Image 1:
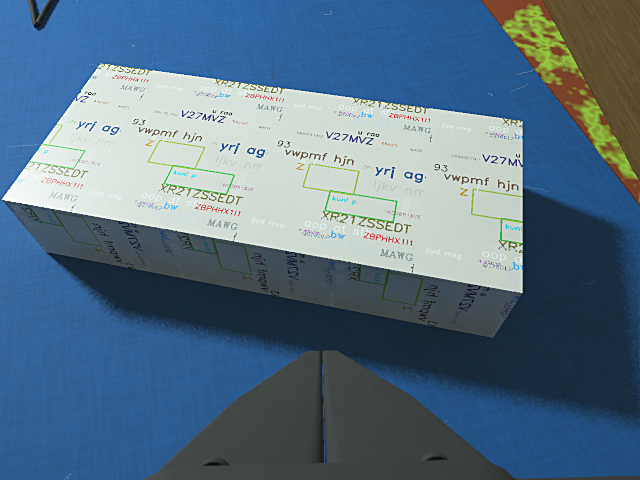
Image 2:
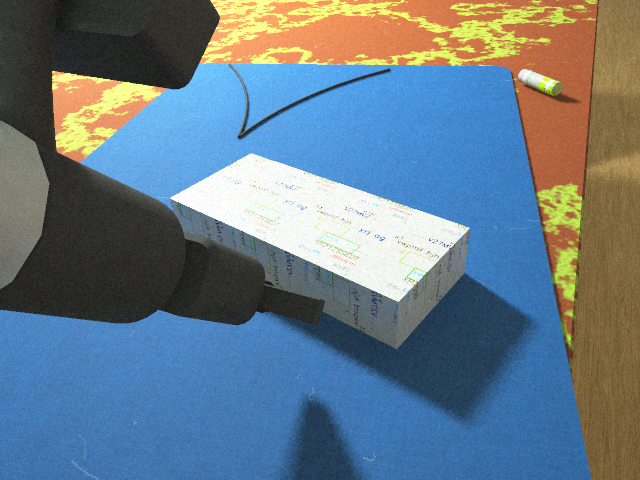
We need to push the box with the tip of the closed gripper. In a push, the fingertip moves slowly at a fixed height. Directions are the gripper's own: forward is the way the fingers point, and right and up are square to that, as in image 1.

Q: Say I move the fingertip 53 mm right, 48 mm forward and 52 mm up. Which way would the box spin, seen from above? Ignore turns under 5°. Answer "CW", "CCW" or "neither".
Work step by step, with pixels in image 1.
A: The push goes from (322, 357) to (457, 172).
In image 1, it goes mostly up.
The center of mass is at (278, 187). Projected to the push's height, it's at (276, 166).
The push's line passes right of the center of mass.
Pushing up, right of the center of mass, turns it counterclockwise.
Answer: CCW

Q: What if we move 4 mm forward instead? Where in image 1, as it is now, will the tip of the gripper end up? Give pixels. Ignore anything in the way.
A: (322, 352)

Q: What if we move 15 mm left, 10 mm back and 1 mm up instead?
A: (269, 370)
